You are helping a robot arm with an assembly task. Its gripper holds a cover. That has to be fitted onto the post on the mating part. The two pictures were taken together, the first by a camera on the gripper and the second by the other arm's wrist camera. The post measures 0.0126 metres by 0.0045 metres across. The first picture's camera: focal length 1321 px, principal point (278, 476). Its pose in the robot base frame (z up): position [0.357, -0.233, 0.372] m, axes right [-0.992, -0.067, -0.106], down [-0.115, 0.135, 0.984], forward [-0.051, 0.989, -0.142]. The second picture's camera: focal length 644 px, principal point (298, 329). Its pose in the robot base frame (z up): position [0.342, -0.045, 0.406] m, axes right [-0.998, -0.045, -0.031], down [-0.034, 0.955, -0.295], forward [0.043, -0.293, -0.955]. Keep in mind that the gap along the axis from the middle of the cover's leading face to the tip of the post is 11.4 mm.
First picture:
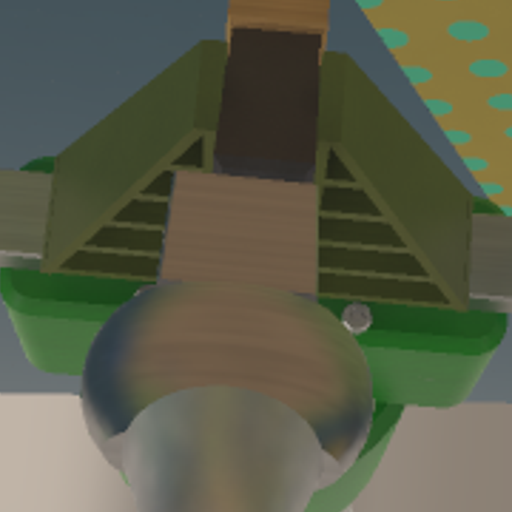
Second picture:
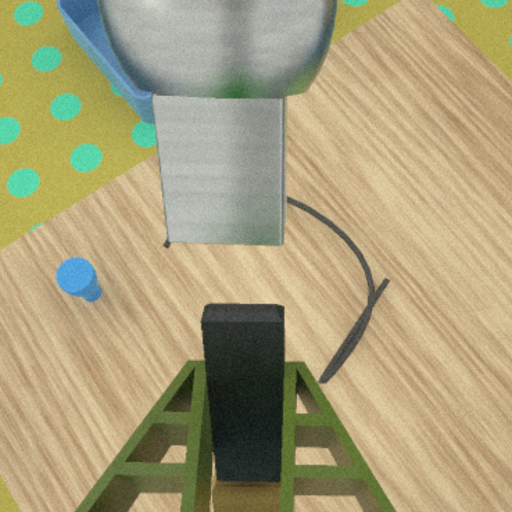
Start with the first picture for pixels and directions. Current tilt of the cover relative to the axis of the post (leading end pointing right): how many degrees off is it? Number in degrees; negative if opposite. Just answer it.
-1

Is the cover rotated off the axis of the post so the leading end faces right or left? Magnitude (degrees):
Left, 1°

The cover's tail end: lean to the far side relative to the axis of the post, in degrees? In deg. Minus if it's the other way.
1

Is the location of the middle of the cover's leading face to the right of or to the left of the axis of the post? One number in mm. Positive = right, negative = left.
-1.9

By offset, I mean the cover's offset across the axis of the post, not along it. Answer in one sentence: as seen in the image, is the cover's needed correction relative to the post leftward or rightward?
Its needed correction is rightward.

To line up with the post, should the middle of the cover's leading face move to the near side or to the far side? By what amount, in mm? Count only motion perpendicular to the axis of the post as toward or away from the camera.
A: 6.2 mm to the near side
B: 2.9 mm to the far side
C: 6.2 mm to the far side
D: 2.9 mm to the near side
B

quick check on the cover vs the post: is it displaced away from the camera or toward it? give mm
toward the camera, 2.9 mm
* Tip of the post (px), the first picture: (262, 179)
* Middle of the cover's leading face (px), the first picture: (243, 207)
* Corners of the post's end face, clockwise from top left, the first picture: (221, 167), (305, 175), (303, 191), (220, 183)
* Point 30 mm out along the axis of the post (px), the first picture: (248, 327)
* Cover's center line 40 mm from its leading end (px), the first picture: (223, 446)
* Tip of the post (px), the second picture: (243, 307)
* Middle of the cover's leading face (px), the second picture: (228, 231)
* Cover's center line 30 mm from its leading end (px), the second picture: (217, 8)
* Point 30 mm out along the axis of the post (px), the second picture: (232, 109)
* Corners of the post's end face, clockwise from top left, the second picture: (210, 303), (276, 303), (276, 311), (208, 311)
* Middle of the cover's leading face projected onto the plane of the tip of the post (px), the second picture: (232, 297)
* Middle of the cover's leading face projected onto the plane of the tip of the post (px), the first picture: (249, 157)
